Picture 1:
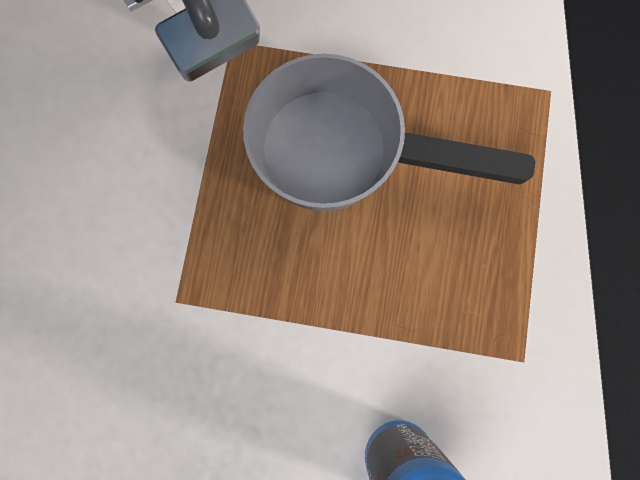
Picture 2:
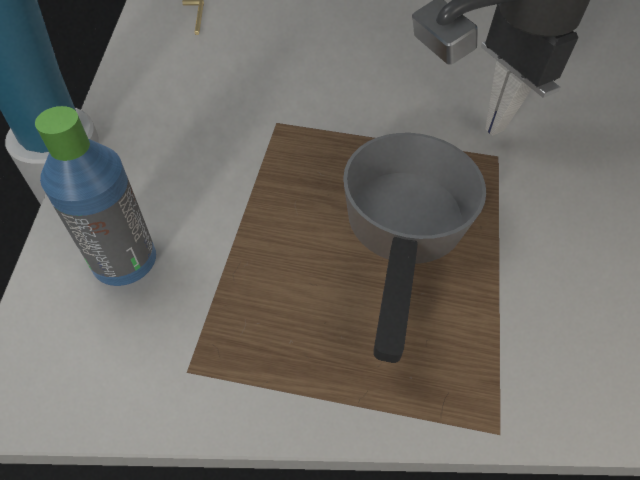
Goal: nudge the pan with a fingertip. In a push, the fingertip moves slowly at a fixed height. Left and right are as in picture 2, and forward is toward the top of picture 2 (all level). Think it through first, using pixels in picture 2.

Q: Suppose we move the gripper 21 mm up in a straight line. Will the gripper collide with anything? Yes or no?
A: Path of the gripper's tip: (494, 130) to (500, 115)
Height above the table: 19 mm to 40 mm
Nothing is in the way.
Answer: No
